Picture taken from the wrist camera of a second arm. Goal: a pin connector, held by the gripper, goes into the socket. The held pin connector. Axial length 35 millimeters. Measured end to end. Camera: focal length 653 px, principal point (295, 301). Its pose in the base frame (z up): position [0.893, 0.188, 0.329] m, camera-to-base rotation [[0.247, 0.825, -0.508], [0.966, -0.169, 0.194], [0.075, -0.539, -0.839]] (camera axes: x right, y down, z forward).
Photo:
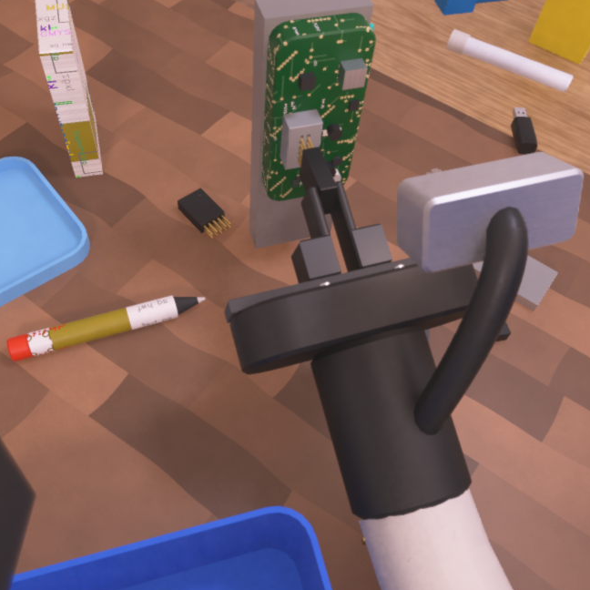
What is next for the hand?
Move the pin connector 0.6 mm to the right. Then guide it straight in.
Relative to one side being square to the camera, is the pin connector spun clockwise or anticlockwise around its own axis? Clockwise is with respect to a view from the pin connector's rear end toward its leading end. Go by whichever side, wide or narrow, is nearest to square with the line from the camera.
clockwise
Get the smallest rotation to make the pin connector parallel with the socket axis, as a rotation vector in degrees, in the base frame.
[0, 0, 0]
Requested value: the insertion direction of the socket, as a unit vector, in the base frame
[-1.00, -0.06, 0.00]
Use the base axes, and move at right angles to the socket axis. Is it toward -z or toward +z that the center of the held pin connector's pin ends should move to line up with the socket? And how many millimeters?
0.2 mm -z
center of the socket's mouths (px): (303, 147)
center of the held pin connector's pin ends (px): (303, 149)
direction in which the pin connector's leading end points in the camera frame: [-0.30, -0.81, 0.50]
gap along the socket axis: 1.3 mm
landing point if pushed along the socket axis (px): (302, 147)
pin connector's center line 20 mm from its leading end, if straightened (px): (316, 178)
